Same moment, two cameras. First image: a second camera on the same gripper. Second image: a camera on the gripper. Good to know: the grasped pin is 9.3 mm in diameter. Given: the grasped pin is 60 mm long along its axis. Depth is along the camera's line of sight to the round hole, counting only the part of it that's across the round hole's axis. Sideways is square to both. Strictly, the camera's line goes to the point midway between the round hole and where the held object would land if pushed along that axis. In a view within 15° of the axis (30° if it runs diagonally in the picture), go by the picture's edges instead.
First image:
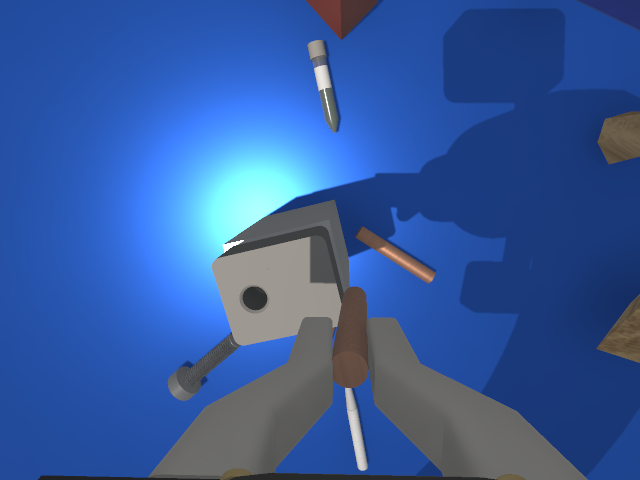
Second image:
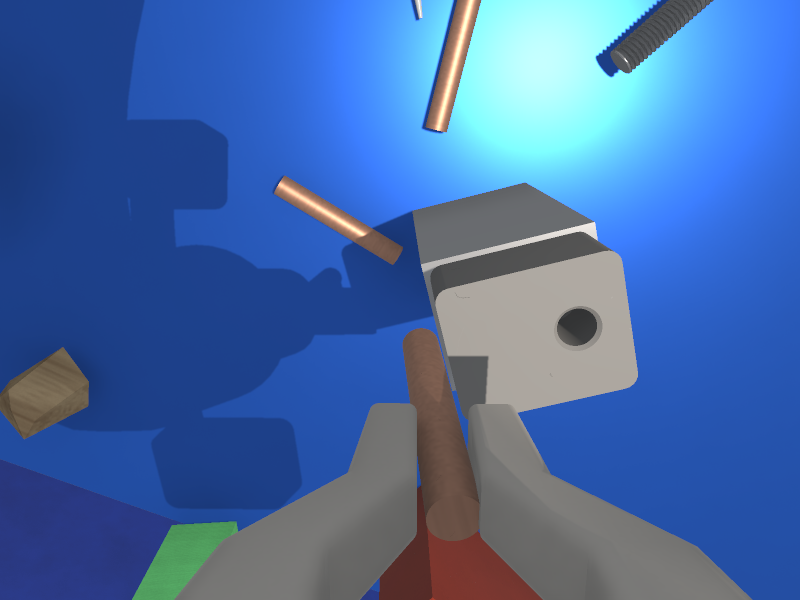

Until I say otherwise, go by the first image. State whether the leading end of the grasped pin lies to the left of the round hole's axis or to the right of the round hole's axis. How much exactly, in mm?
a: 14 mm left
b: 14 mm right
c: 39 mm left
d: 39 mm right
d
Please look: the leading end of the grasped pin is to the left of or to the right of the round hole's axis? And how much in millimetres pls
39 mm right
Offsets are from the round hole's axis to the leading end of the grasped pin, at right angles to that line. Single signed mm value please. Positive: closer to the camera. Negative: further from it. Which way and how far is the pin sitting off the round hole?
14
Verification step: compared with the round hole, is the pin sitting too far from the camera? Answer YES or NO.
NO
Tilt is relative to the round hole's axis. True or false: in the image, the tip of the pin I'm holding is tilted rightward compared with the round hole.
True
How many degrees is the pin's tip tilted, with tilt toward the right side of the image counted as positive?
4.0°
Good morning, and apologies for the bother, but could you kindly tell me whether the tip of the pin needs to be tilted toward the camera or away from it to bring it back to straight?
Toward
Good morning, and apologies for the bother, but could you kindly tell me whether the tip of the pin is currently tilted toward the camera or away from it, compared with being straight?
Away
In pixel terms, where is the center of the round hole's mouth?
(254, 299)
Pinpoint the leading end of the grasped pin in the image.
(354, 297)
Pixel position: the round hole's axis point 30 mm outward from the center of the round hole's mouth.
(233, 331)
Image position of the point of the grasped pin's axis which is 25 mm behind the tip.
(352, 319)
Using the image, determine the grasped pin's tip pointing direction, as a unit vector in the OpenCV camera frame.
[0.12, -0.13, 0.98]
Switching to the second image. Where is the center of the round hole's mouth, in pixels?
(578, 328)
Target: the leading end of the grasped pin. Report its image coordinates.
(420, 344)
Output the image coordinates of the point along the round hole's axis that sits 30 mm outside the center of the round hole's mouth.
(621, 381)
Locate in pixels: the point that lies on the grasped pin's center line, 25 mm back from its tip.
(430, 397)
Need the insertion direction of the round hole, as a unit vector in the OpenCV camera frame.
[0.00, -0.30, 0.96]
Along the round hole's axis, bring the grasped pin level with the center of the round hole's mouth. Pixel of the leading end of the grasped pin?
(419, 339)
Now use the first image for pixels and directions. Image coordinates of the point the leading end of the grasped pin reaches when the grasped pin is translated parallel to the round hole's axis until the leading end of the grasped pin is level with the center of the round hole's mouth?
(354, 294)
